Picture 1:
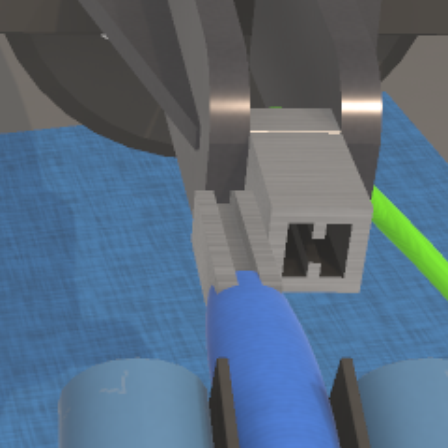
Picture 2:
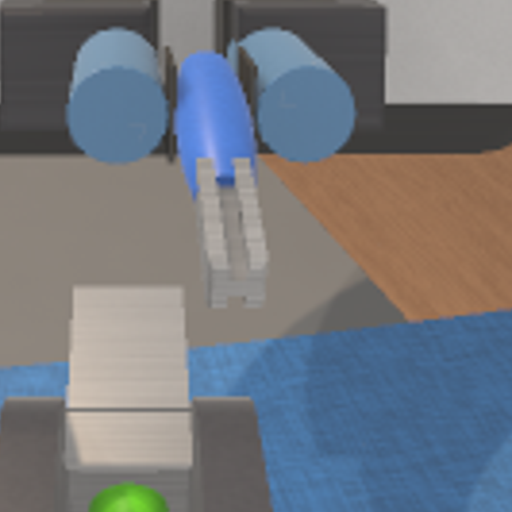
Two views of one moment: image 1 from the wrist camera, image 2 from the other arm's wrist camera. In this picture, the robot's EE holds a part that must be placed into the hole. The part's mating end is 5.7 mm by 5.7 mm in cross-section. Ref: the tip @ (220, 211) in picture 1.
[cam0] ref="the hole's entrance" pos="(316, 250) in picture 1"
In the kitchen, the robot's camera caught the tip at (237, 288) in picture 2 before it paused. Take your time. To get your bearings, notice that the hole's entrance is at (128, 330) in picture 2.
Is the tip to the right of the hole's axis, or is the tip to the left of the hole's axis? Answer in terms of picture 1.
Left

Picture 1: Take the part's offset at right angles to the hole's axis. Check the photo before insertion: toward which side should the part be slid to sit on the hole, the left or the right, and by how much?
The right, 8.2 mm

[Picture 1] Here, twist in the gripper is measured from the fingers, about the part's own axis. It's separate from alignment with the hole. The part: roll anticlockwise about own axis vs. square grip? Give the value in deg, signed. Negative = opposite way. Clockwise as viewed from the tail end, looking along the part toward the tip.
0.0

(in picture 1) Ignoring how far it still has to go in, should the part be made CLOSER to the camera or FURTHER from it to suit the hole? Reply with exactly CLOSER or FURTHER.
FURTHER

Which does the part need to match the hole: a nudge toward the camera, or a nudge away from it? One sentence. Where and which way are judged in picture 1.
It needs a nudge away from the camera.

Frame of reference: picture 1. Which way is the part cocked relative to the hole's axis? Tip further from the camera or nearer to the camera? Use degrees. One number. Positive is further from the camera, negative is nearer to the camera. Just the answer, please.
1.0

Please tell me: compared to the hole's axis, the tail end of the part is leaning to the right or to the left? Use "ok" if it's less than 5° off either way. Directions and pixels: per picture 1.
ok

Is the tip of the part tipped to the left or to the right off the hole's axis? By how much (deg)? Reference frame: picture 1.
Left, 1.2°
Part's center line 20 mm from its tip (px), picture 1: (249, 318)
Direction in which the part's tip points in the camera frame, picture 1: [0.00, -0.53, 0.85]
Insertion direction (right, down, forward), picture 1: [0.01, -0.55, 0.84]
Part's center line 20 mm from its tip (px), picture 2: (221, 175)
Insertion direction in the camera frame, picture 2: [0.01, 0.52, -0.86]
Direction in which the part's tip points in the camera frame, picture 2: [0.03, 0.54, -0.84]
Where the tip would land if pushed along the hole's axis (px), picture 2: (237, 290)
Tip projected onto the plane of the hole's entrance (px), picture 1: (219, 209)
